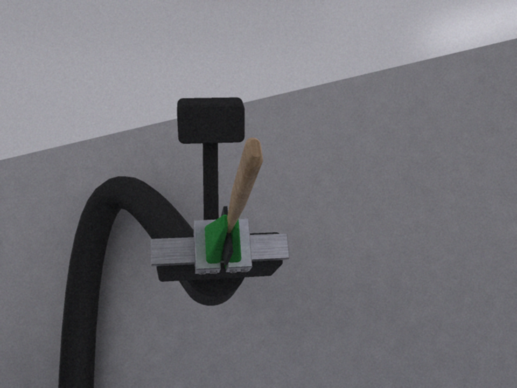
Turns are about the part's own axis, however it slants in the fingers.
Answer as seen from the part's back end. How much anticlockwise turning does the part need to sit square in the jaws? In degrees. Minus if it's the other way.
4
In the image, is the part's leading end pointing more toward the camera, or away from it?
toward
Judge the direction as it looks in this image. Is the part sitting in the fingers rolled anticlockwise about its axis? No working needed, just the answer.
yes
